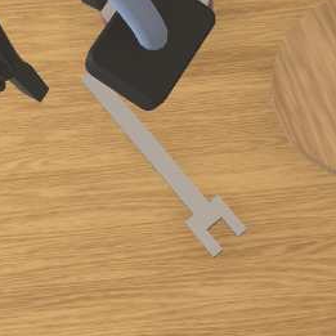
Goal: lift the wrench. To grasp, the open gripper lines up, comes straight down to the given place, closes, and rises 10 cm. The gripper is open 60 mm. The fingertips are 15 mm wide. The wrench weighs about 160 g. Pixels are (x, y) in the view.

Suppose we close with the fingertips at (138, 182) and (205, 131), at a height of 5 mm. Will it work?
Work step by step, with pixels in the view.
Way in: clear.
The fingers overlap it by 3 mm from their tips.
Width at the pads: 12 mm
Once gripped, the pads press on it head-on.
Weight: about 160 g
Center of mass: (163, 164), 0 mm horizontally from the middle of where it's gripped
The pads can hold that.
Answer: Yes
